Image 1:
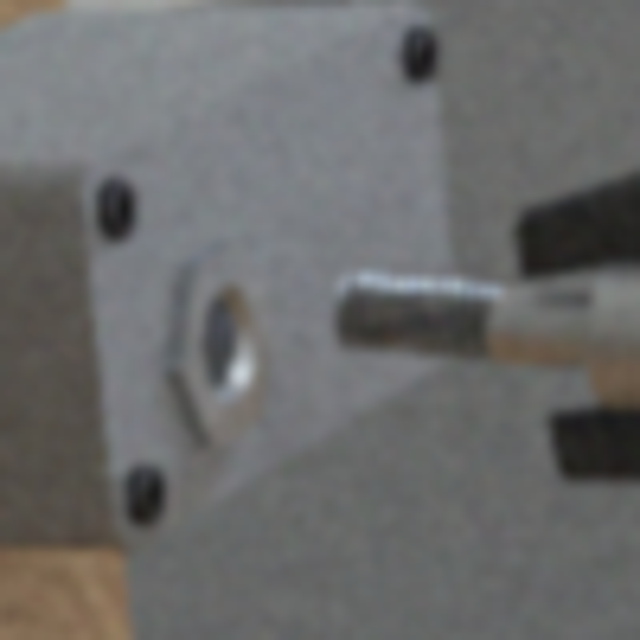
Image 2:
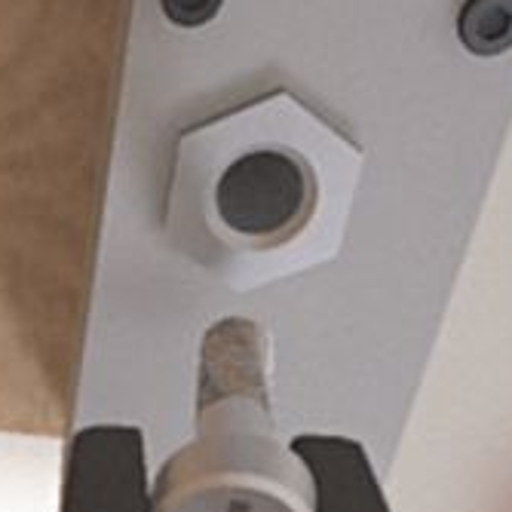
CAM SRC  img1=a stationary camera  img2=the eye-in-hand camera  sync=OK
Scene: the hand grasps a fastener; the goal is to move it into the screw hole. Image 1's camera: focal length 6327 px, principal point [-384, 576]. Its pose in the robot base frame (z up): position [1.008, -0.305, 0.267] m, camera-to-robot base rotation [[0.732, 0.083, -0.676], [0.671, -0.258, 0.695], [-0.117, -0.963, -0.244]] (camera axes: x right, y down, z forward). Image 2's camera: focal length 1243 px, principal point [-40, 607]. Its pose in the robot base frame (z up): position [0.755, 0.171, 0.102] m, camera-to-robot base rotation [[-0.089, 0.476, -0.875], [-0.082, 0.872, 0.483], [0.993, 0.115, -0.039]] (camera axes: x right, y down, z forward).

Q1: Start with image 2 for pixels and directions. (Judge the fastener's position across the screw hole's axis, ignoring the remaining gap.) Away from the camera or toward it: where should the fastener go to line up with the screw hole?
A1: Toward it
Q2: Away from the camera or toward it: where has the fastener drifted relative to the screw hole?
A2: Away from it
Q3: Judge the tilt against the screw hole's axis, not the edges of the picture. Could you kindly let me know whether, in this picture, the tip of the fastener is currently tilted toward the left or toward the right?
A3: The tip is tilted toward the right.
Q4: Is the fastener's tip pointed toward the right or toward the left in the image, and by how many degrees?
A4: Toward the right, 4°
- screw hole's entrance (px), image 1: [228, 343]
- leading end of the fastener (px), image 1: [346, 312]
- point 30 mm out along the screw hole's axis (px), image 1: [500, 345]
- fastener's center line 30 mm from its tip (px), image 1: [620, 333]
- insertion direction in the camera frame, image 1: [-0.86, -0.03, 0.51]
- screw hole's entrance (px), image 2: [260, 198]
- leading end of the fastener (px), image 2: [236, 345]
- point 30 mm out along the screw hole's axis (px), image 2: [286, 332]
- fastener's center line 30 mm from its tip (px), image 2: [231, 505]
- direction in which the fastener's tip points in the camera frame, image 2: [0.18, -0.65, 0.74]
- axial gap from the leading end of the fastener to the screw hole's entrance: 6.8 mm
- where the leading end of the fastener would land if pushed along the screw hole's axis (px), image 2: [232, 316]
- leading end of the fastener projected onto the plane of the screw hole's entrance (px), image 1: [286, 312]
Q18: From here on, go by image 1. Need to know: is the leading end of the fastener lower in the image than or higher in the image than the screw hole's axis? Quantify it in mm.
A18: higher, 3.3 mm
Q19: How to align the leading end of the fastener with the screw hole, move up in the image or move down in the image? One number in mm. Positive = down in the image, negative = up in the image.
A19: 3.3
